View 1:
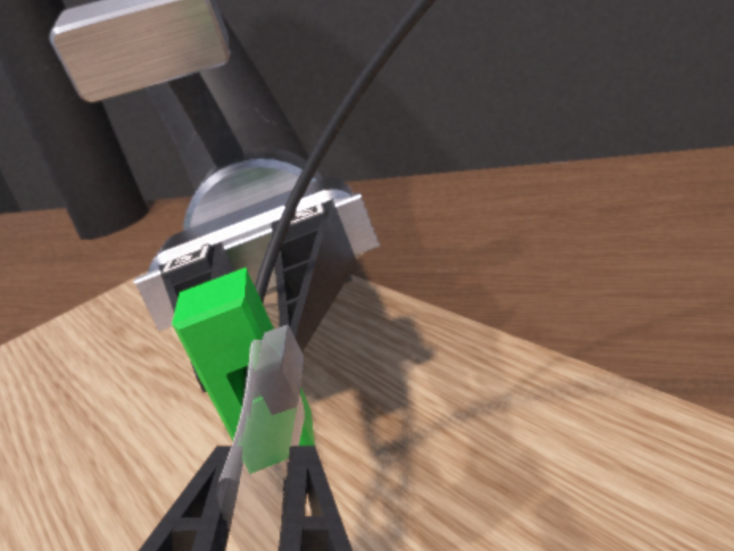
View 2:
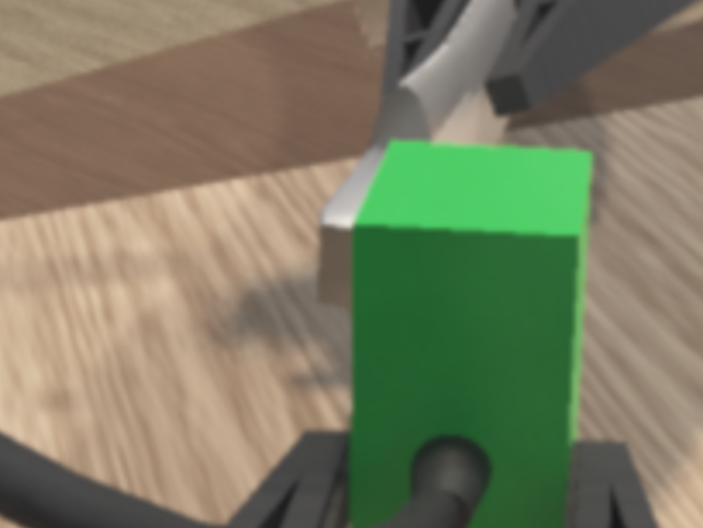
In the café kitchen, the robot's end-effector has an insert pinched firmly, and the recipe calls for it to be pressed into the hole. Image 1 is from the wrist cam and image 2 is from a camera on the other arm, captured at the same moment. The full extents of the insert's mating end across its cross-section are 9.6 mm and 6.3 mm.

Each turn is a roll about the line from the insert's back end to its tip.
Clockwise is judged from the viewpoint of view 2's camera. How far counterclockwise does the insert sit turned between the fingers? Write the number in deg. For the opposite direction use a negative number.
-23

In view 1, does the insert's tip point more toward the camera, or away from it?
Away

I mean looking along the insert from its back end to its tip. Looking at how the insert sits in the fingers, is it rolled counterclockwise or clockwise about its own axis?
Counterclockwise

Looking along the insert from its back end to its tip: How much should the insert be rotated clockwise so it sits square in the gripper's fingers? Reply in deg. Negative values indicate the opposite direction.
23
